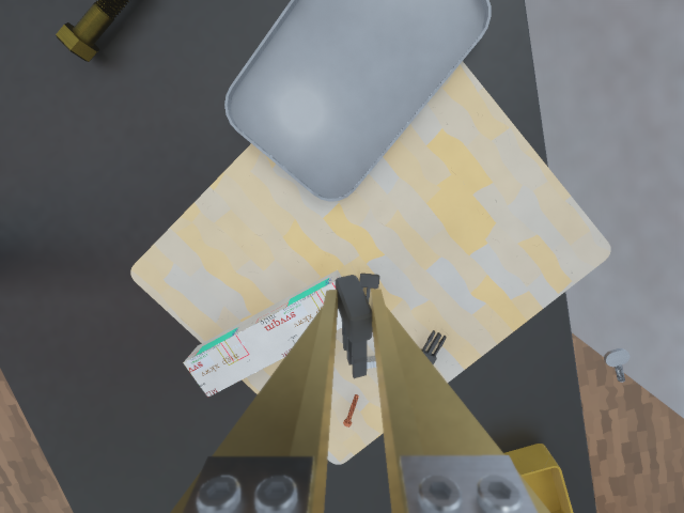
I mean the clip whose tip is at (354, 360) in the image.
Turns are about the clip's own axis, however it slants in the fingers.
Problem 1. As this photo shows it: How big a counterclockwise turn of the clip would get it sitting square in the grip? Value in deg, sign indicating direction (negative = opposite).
-16.1

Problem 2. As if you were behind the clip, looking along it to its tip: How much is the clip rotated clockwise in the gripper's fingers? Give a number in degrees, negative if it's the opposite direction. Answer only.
-16.1

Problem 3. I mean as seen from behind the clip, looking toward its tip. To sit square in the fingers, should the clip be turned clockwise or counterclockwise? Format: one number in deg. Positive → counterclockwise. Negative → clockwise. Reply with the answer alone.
-16.1
